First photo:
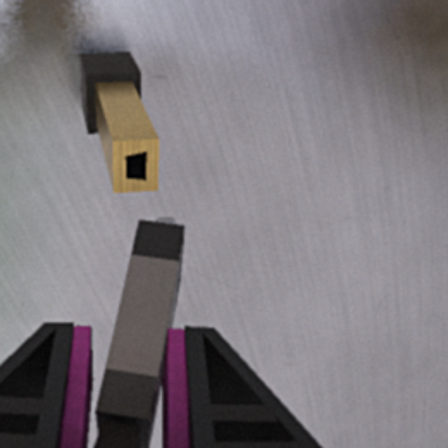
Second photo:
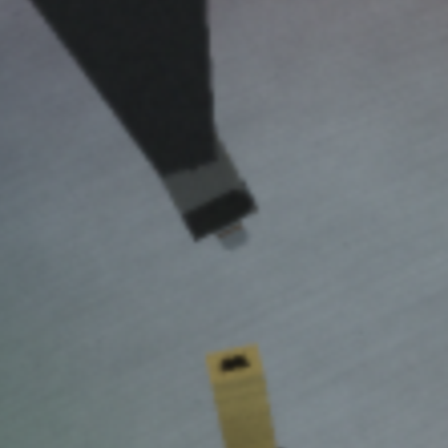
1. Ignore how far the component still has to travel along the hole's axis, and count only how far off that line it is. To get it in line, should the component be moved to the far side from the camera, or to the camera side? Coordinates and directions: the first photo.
To the far side from the camera, 4.3 mm.
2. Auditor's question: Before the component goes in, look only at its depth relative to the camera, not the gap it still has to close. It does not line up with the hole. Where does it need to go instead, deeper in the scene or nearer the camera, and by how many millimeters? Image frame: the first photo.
Deeper in the scene, 4.3 mm
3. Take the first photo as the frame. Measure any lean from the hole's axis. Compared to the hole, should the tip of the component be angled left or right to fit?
Left.
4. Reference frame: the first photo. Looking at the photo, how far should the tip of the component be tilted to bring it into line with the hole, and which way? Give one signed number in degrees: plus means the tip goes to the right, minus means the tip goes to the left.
-22.2°
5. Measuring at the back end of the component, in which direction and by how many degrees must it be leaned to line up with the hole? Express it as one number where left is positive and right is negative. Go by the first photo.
-22.2°
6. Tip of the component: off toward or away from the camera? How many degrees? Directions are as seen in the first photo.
Toward, 11.2°
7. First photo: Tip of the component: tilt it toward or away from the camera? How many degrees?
Away, 11.2°
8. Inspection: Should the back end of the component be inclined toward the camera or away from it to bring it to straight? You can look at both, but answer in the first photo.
The back end should be inclined 11.2° toward the camera.
